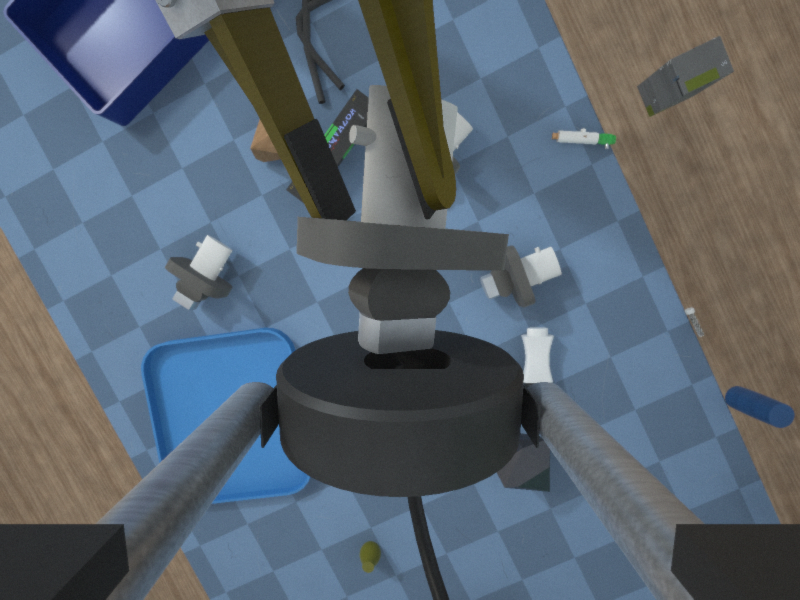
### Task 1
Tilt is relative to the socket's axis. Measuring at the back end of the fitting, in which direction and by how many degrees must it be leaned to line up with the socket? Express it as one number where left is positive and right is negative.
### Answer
+5°

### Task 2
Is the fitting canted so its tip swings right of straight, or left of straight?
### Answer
Left

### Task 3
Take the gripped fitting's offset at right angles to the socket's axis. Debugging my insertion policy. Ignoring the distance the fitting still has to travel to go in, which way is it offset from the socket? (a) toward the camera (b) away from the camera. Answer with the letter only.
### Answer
b

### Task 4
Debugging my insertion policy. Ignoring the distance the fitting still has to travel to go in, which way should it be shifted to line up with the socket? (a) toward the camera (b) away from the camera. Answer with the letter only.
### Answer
a

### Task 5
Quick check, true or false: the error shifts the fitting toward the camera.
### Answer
False

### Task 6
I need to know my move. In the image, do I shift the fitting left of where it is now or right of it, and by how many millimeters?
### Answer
Right of it, 4 mm

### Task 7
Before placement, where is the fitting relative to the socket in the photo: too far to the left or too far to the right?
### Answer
It's too far to the left.

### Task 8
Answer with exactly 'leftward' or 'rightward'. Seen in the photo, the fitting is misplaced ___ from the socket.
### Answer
leftward
